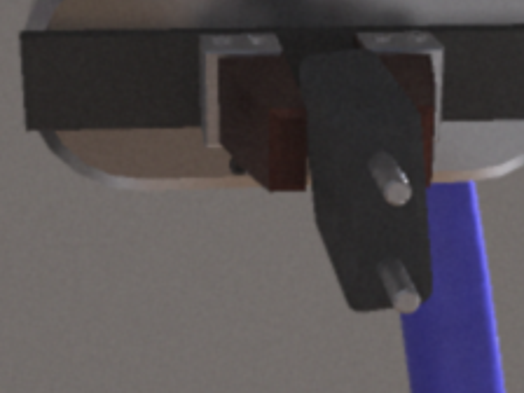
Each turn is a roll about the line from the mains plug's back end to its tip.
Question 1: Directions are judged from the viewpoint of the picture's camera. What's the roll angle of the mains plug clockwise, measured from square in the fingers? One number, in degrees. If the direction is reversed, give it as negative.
-6
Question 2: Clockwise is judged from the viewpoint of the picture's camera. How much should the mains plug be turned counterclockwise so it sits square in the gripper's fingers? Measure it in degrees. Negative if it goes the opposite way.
-6
